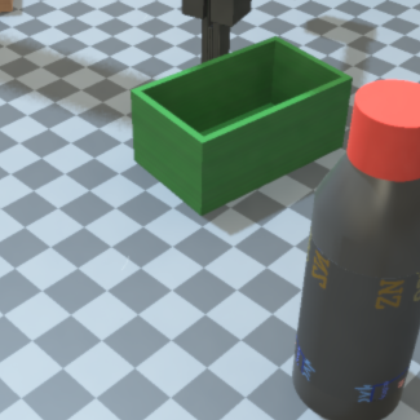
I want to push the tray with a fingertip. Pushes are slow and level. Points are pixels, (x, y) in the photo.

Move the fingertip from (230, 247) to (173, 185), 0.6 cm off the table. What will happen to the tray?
It slides, and turns clockwise by about 25° (seen from above).
